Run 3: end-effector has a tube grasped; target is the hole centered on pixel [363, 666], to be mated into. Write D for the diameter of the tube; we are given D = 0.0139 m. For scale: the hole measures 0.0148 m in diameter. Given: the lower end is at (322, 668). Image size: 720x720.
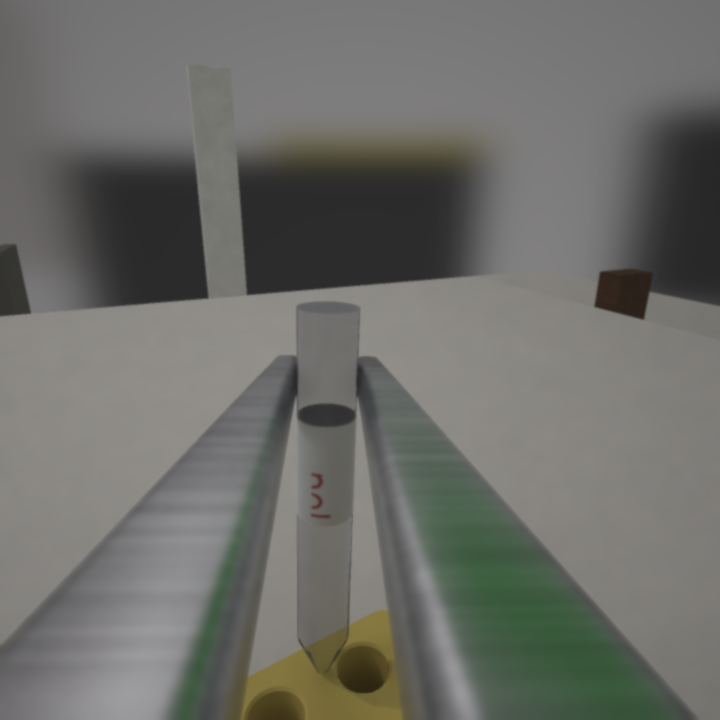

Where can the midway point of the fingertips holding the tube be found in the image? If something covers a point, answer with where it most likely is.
(327, 371)

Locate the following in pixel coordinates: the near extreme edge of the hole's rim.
(364, 691)

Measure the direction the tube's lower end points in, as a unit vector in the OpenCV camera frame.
[-0.03, 0.96, 0.29]

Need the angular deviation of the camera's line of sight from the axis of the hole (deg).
39

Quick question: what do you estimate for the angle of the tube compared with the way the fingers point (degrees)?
90

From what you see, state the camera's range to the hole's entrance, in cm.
16.6 cm

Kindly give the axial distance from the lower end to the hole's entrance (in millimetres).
1.7

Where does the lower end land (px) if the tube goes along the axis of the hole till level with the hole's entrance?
(322, 673)

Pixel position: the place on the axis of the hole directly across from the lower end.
(363, 662)

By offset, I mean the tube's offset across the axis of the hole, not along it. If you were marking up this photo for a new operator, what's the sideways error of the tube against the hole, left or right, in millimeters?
Left, 11.3 mm

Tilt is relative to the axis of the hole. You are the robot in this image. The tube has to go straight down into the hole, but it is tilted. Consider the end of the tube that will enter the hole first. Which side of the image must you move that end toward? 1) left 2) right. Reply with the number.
2

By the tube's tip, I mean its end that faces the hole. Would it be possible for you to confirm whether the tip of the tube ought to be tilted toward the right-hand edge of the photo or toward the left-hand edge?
It ought to be tilted toward the right-hand edge.

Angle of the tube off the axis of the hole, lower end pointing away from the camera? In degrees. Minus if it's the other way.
-2

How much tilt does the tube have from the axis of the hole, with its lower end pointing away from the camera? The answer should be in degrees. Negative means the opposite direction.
-2

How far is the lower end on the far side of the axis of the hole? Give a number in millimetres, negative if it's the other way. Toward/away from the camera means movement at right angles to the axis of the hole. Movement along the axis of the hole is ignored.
-1.7

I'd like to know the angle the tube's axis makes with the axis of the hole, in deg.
3
